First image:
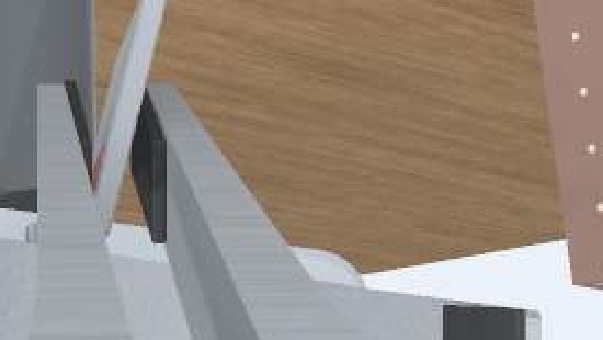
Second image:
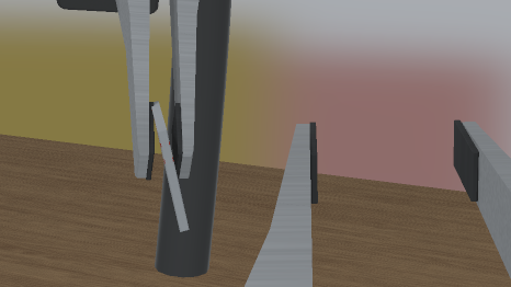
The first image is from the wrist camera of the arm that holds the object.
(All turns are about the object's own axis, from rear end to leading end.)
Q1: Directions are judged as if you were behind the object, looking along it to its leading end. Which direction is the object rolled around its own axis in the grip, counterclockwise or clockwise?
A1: Clockwise
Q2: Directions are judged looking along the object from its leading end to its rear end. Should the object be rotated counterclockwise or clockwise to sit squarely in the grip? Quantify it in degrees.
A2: Clockwise, 17°
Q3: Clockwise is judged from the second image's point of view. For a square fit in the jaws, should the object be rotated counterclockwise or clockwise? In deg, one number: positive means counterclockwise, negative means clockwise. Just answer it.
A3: -17
